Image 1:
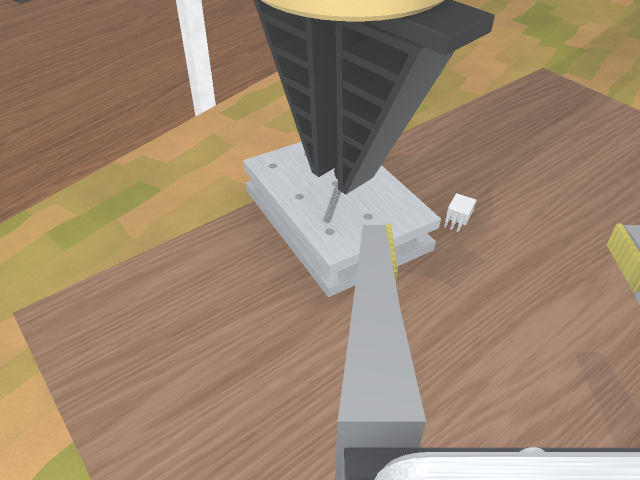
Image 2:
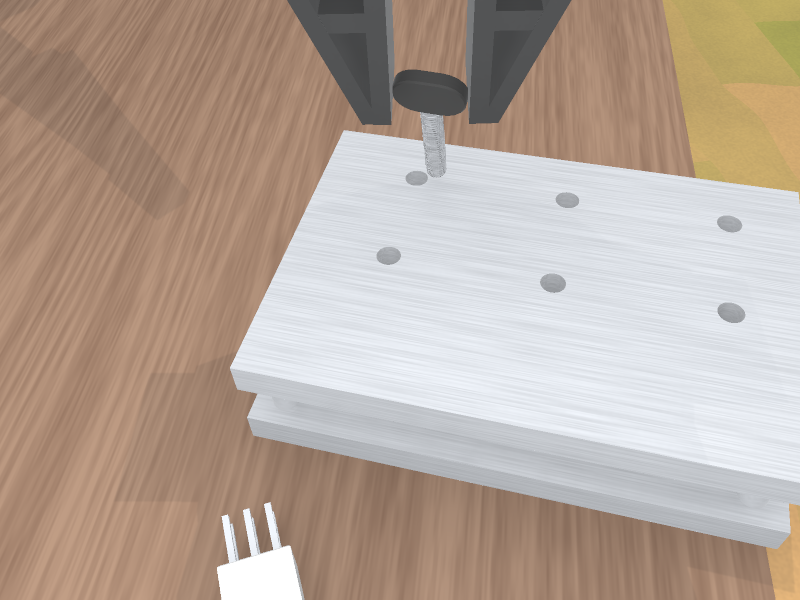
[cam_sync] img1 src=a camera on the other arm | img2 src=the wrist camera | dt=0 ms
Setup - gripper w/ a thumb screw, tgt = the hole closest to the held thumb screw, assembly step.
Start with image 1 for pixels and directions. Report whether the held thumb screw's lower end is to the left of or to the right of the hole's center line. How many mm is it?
Left, 1.9 mm

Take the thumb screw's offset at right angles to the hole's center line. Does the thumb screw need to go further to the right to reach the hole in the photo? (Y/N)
Y
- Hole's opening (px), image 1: (330, 231)
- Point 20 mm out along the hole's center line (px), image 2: (414, 93)
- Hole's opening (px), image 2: (416, 178)
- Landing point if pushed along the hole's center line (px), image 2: (436, 182)

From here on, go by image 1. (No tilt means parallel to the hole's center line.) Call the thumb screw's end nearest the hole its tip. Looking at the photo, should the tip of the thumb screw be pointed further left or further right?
It should be pointed further right.

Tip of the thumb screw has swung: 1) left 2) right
1
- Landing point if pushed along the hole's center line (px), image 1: (326, 226)

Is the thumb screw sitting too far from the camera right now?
Yes
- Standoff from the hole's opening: 3.3 mm
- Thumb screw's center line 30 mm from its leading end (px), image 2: (428, 79)
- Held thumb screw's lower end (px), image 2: (436, 169)
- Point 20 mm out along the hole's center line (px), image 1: (331, 199)
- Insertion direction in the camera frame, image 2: [0.03, 0.64, 0.77]
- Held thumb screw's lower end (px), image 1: (326, 221)

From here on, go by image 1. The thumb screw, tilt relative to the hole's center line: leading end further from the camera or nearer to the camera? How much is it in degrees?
Nearer, 14°

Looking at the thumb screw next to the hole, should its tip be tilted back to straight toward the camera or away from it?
Its tip should be tilted back away from the camera.
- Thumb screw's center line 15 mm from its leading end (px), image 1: (336, 194)
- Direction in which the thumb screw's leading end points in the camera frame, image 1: [-0.31, 0.82, 0.49]
